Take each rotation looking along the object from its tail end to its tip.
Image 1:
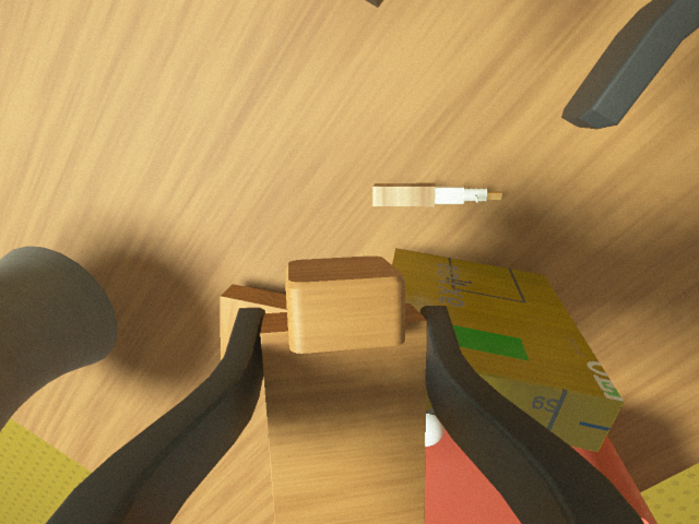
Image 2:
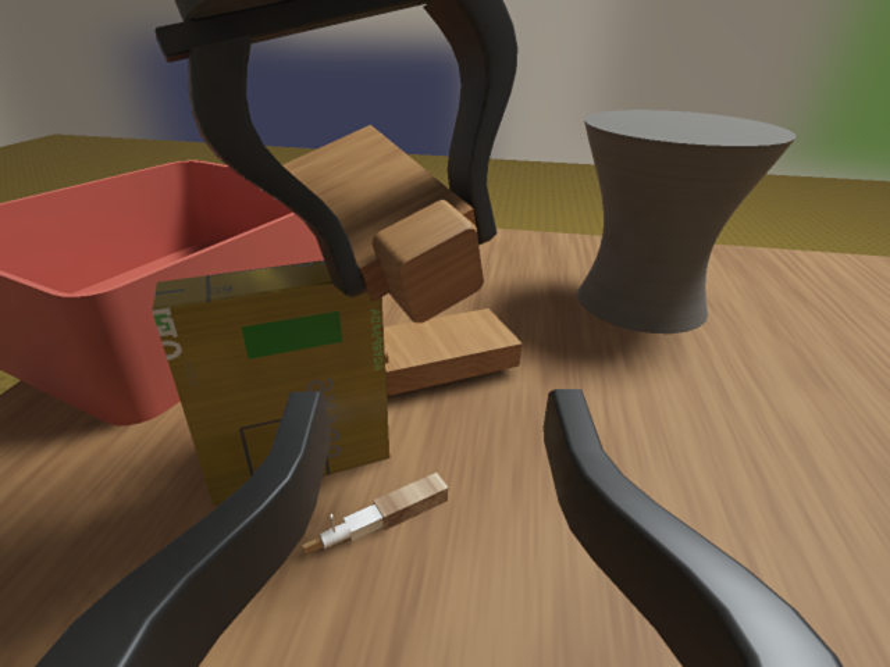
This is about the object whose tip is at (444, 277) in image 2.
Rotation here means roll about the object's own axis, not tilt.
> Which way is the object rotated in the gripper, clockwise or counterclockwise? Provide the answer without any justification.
Clockwise
